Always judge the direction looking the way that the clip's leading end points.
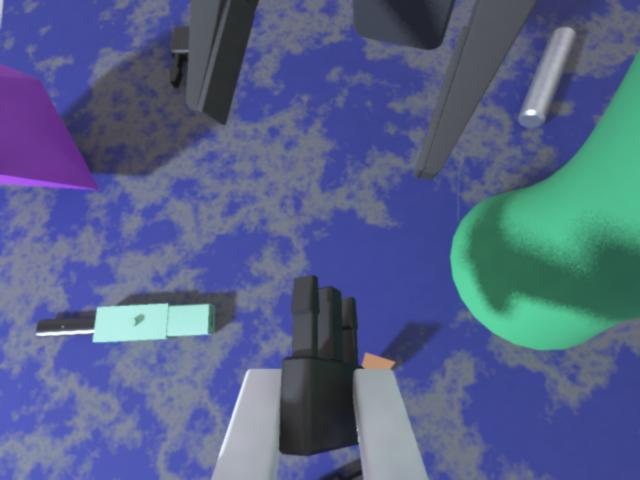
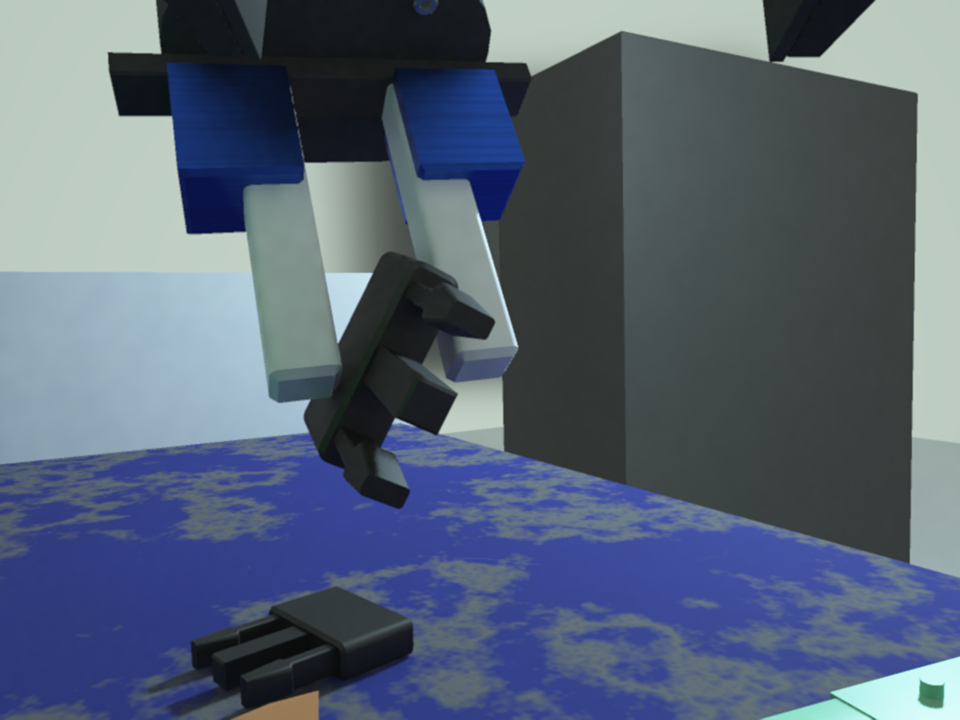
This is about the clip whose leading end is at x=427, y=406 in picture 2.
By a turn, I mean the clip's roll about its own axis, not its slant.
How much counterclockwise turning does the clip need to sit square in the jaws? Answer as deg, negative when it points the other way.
-30
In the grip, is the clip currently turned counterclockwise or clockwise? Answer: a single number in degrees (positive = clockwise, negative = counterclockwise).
-30
